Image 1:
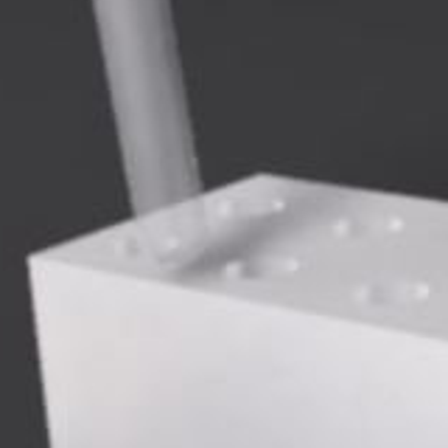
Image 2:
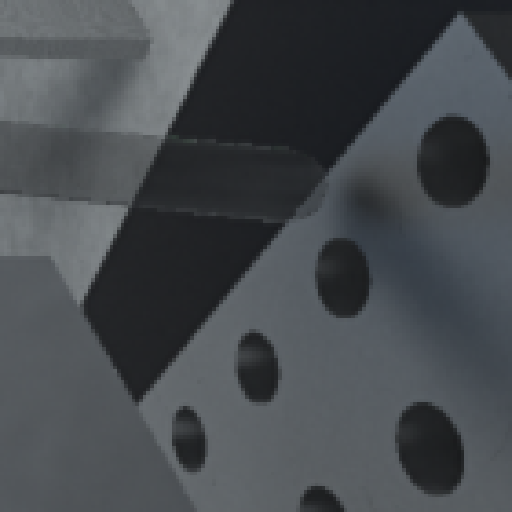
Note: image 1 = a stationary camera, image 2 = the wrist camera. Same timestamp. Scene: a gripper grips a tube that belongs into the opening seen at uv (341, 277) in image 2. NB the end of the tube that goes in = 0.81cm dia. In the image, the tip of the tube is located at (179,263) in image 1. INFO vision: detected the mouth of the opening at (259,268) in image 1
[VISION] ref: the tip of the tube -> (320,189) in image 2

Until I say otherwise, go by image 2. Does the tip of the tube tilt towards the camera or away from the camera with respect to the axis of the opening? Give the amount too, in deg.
Towards, 4°
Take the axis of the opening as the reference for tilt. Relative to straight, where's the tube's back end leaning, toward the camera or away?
It's leaning away from the camera.
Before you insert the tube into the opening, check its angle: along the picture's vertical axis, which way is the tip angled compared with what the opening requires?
Down
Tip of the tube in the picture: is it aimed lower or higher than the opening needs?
lower
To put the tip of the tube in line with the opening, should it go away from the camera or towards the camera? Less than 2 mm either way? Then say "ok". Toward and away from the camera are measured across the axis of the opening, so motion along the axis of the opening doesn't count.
ok
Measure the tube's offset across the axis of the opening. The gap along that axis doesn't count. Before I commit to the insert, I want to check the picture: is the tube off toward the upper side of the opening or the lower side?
It's off toward the upper side in the picture.
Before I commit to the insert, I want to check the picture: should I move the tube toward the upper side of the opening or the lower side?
Move it toward the lower side in the picture.
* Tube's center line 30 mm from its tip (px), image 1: (133,15)
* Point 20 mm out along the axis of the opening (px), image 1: (246,101)
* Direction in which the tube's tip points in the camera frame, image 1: [0.15, 0.89, 0.44]
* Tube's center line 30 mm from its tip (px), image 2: (41,160)
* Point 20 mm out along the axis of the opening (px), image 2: (158,274)
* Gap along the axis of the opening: 1.9 mm
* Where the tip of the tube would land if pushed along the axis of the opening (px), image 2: (338,189)
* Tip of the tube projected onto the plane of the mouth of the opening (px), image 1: (180,279)
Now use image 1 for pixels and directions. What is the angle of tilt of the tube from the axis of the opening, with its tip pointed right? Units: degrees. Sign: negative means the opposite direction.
5
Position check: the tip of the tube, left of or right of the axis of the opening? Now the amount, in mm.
Left, 9.5 mm
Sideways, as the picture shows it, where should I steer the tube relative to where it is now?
Further right
